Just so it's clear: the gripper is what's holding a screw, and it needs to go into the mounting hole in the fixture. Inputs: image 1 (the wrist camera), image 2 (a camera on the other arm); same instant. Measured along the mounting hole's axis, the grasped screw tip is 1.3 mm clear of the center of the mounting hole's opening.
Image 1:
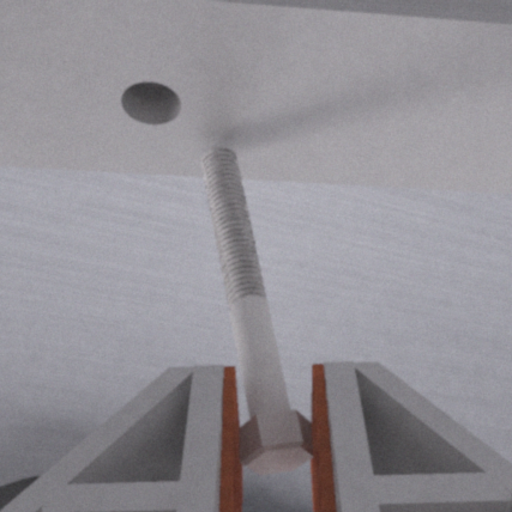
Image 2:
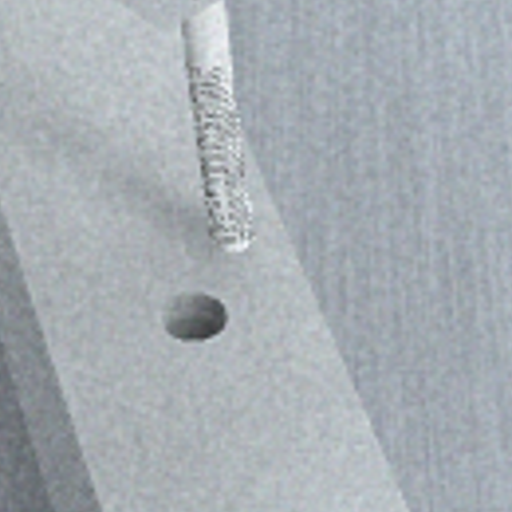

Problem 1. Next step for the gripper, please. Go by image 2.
Swing the screw's tail end 6° to the right and 7° nearer to the camera, pivoting on its leading end. Move the screw 2.6 mm to the left and 6.2 mm nearer to the camera. Then push it straight in.
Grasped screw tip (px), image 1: (218, 157)
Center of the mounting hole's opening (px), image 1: (151, 103)
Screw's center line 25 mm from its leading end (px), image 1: (274, 435)
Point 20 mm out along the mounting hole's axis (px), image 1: (141, 338)
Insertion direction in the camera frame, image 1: [-0.03, -0.93, 0.36]
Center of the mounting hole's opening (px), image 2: (193, 316)
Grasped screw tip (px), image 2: (232, 239)
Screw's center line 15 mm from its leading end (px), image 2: (207, 50)
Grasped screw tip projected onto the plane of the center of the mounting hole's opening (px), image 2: (232, 252)
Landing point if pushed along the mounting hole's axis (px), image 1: (218, 145)

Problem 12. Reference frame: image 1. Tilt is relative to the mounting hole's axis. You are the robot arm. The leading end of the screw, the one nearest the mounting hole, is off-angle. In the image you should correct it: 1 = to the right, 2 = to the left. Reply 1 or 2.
1
